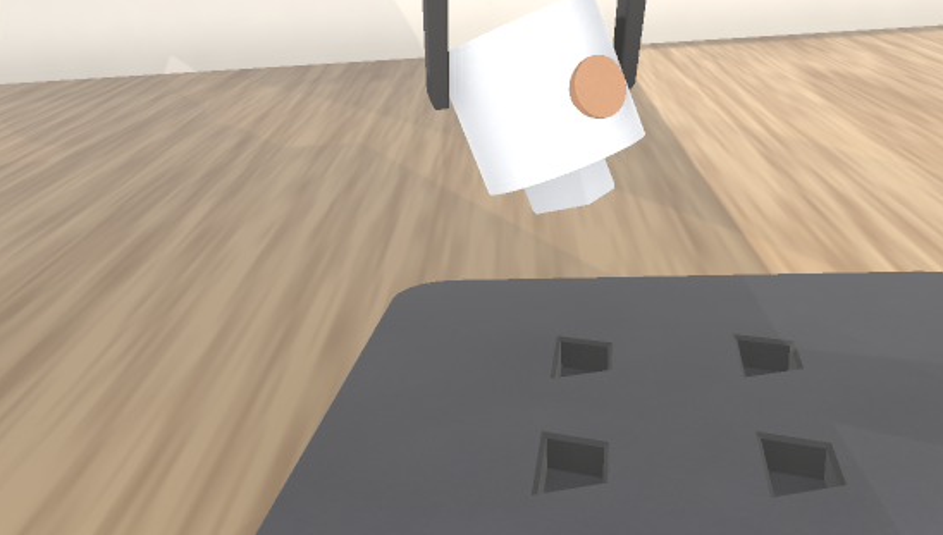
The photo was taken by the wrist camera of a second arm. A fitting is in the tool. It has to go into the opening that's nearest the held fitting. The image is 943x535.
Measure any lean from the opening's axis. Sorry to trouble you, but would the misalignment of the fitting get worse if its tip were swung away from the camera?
No

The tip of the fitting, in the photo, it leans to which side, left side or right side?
right

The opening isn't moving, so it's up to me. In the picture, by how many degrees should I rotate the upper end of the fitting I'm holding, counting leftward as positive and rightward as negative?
-20°

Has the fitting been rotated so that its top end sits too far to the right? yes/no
no
